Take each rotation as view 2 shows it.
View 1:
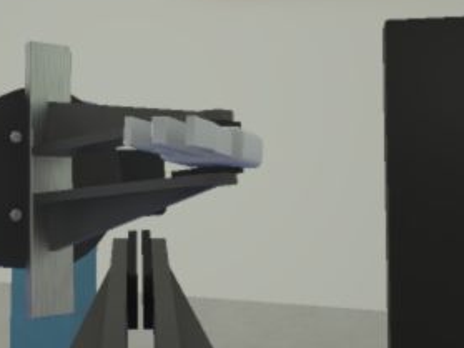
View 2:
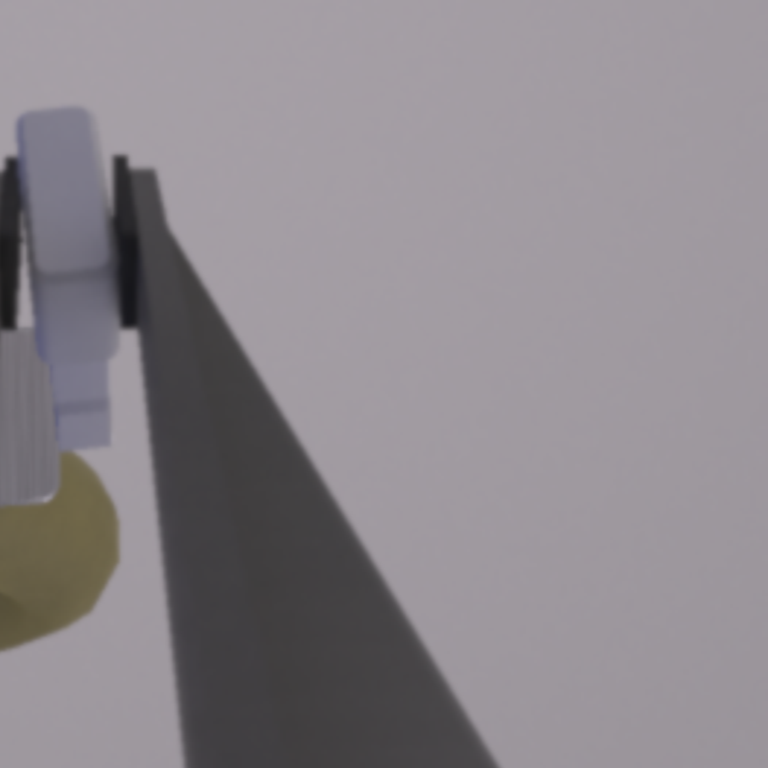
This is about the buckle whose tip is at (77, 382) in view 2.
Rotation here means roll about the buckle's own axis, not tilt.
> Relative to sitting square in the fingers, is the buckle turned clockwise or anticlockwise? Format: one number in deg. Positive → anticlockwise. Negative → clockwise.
+5
